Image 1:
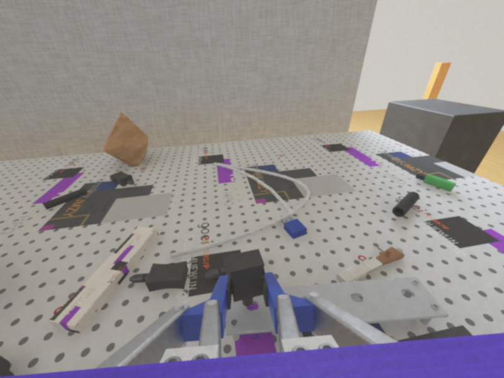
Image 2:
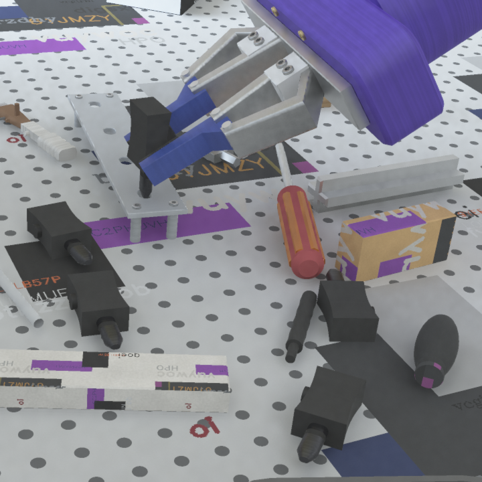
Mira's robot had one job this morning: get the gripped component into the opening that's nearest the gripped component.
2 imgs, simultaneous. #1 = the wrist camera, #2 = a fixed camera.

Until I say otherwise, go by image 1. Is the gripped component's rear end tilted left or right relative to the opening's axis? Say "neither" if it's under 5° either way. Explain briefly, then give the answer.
Leading end at (247, 304)
30 mm back along its center line: (246, 278)
If it were straight, that would be at (246, 278)
The difference has a component of 0.1 px left
At about 1.6 px/mm, that's 0.1 / 1.6 = 0.1 mm
Its rear end leans asin(0.1 / 30) = 0° that way
Final answer: neither
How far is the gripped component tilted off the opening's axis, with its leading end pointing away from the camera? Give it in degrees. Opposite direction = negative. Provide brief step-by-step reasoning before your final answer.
If it were straight, the gripped component would be seen about 30° from end-on
It's seen about 29° from end-on
Its rear end leans 30 - 29 = 1° closer to the camera, so its leading end points farther from the camera
Final answer: 1
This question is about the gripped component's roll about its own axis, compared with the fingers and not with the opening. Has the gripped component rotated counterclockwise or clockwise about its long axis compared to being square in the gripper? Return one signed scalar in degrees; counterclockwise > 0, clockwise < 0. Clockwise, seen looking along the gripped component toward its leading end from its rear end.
10
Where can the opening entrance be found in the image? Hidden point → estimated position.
(252, 305)
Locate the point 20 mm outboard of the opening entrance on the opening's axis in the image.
(251, 288)
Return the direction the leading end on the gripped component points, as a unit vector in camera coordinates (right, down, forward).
[0.03, 0.85, 0.53]
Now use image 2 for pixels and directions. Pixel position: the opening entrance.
(144, 193)
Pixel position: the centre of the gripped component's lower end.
(145, 196)
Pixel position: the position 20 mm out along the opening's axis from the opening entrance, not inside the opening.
(146, 156)
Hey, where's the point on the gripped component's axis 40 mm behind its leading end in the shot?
(149, 120)
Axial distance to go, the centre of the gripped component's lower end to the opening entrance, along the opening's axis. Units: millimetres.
0.2 mm
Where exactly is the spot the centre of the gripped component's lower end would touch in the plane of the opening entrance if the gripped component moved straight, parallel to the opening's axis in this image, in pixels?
(145, 197)
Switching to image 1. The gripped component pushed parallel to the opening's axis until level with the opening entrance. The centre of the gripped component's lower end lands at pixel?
(247, 305)
